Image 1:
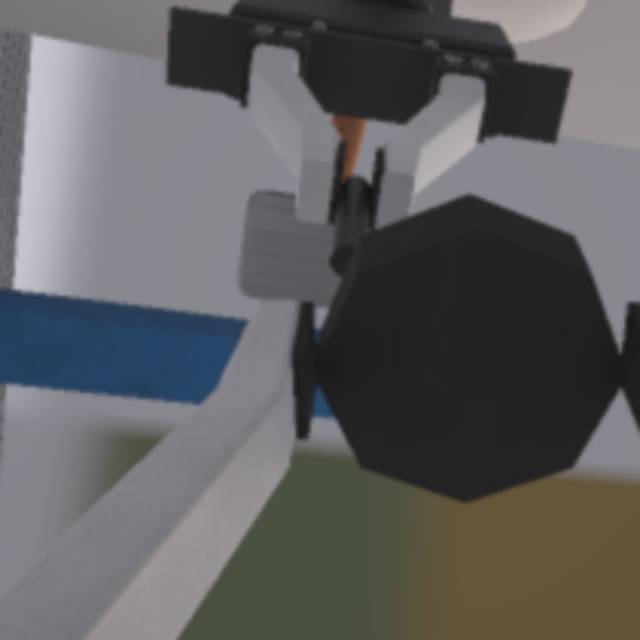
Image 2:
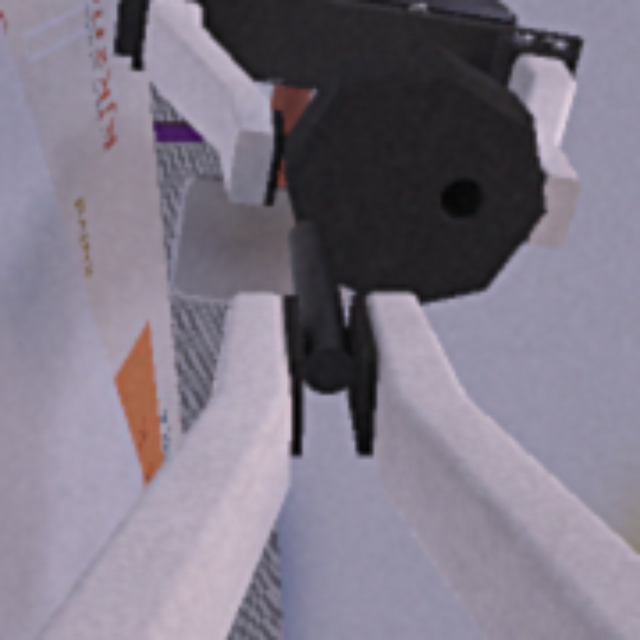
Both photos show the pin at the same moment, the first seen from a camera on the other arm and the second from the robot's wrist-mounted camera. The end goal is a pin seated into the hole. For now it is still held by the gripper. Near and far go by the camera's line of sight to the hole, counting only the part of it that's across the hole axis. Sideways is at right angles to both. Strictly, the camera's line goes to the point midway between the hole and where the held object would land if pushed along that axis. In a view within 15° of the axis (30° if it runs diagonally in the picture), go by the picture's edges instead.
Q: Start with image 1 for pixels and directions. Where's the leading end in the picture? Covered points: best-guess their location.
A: (347, 261)
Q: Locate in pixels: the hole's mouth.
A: (510, 327)
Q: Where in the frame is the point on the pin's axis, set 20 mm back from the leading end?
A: (352, 221)
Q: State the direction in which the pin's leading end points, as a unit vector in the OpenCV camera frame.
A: [0.00, 0.44, -0.90]
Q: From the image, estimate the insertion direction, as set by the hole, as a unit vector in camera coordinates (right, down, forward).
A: [0.00, 0.44, -0.90]
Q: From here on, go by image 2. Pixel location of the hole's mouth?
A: (462, 200)
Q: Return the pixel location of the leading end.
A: (308, 239)
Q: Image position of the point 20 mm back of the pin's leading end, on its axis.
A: (317, 298)
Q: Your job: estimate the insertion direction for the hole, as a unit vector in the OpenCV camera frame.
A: [-0.01, -0.42, 0.91]
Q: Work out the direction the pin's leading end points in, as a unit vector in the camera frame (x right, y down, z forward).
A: [-0.01, -0.42, 0.91]
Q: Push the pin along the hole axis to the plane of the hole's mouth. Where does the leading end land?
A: (301, 190)
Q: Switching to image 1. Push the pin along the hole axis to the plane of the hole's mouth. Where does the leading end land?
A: (341, 314)
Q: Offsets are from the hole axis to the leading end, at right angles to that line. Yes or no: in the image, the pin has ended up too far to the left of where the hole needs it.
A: Yes
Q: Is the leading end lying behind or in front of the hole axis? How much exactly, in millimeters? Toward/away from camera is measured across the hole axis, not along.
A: 4.1 mm in front
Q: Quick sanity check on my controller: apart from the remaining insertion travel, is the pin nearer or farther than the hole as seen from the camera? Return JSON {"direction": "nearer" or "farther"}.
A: {"direction": "nearer"}
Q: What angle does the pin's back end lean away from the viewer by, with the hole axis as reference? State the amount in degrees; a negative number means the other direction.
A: 0.0
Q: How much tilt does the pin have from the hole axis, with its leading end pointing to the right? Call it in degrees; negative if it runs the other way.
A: 0.0
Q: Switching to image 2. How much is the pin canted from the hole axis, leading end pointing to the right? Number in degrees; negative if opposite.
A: 0.0
